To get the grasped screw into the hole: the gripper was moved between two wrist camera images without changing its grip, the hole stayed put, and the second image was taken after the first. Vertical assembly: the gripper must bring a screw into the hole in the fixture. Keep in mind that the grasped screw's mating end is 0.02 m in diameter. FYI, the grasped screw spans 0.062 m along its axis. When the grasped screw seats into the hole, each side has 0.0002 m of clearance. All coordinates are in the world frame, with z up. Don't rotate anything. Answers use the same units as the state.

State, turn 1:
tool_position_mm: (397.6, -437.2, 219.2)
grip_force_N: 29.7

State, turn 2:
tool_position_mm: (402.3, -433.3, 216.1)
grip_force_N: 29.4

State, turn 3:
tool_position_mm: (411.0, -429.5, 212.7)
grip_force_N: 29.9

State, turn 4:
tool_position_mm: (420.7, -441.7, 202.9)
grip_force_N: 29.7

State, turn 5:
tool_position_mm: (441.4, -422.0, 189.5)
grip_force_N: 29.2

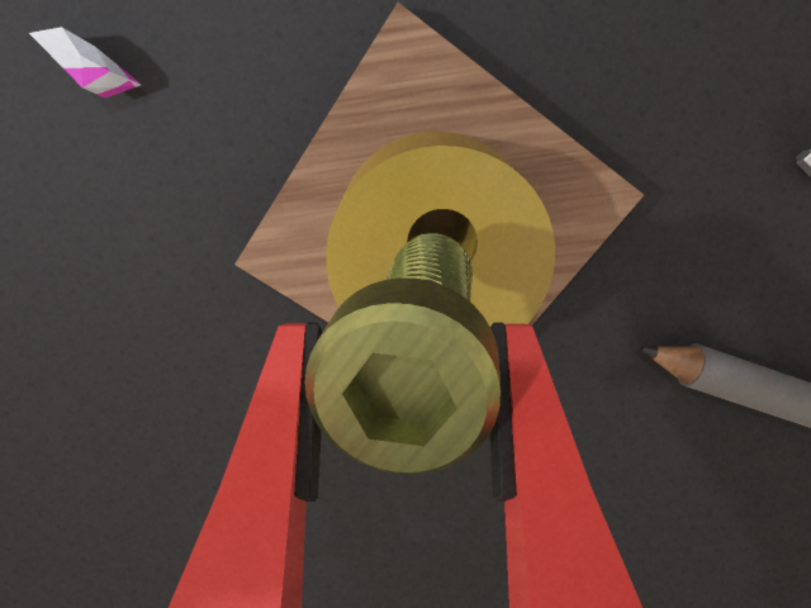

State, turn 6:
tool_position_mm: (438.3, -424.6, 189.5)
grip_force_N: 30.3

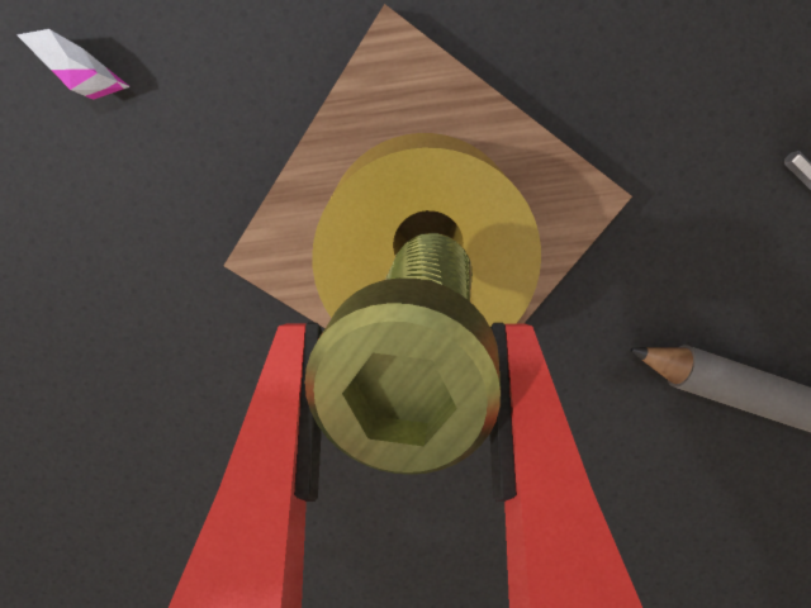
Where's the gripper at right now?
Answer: (438.3, -424.6, 189.5)
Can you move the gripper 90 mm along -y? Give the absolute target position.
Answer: (438.3, -514.6, 189.5)
